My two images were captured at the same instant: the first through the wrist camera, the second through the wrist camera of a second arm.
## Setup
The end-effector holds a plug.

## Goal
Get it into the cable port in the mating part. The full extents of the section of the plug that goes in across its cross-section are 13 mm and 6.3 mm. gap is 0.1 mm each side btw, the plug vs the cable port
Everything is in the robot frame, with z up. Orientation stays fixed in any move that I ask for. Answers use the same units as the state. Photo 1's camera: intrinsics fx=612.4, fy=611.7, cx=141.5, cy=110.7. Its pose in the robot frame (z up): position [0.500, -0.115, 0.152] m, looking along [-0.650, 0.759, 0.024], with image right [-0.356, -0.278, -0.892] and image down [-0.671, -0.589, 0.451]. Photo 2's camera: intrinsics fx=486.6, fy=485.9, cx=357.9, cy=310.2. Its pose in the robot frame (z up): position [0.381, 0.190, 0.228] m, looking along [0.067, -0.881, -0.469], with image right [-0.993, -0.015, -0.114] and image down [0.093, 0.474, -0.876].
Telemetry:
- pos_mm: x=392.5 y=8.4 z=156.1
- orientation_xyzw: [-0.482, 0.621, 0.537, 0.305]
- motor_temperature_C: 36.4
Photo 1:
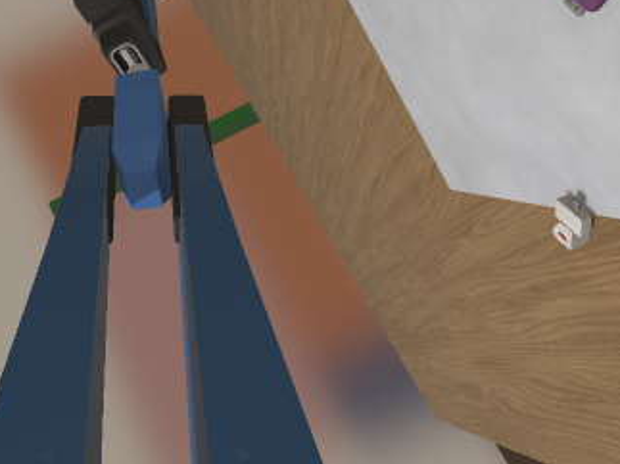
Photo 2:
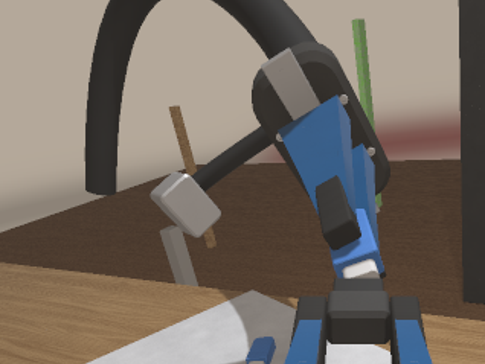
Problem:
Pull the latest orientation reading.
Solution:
[-0.482, 0.621, 0.537, 0.305]
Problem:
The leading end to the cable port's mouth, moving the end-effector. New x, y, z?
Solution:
x=393.9 y=17.0 z=156.5
